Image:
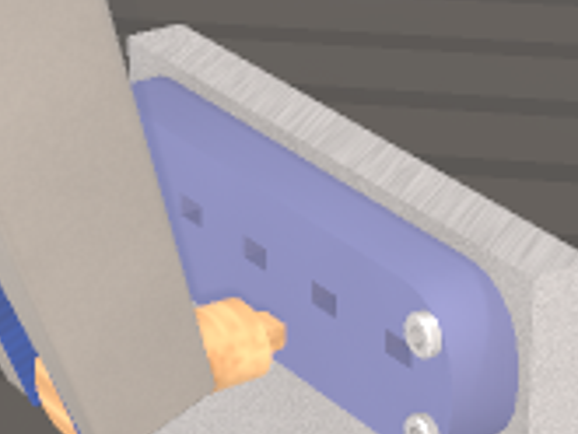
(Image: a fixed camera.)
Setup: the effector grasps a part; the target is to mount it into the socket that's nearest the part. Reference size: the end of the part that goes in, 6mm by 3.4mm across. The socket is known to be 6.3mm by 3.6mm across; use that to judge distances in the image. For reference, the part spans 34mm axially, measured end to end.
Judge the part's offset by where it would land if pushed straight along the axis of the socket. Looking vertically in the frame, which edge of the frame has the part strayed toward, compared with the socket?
The bottom edge

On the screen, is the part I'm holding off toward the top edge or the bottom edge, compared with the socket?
bottom

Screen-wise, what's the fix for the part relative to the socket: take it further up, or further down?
Take it further up on the screen.

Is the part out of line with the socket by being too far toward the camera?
Yes
